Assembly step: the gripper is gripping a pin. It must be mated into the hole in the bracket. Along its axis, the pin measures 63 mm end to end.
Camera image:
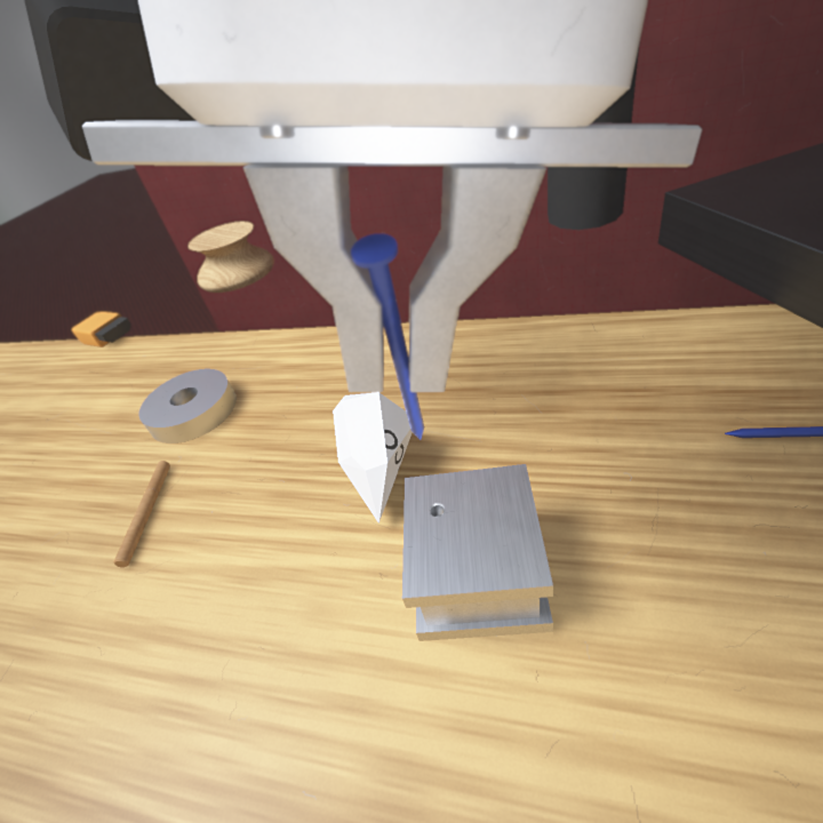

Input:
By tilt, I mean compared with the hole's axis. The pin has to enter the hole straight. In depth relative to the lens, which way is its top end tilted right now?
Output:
Toward the lens

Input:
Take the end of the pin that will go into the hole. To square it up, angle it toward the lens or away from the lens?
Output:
Toward the lens

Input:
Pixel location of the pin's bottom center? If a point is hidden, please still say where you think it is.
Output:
(420, 438)

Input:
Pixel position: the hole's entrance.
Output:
(436, 510)

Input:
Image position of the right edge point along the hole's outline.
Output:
(443, 508)

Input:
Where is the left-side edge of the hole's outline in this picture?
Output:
(430, 511)

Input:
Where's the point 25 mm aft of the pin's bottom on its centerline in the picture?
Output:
(406, 383)

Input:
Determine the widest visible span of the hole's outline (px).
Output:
14

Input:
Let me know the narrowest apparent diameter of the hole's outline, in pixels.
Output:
11

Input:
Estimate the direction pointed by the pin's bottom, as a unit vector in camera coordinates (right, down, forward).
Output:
[0.15, 0.57, 0.81]

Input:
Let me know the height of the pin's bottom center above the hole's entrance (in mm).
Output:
32.5

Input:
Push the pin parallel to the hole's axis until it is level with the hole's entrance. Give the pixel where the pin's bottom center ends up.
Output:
(437, 509)

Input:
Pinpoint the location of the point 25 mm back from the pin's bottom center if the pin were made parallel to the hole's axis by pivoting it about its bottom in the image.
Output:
(402, 367)
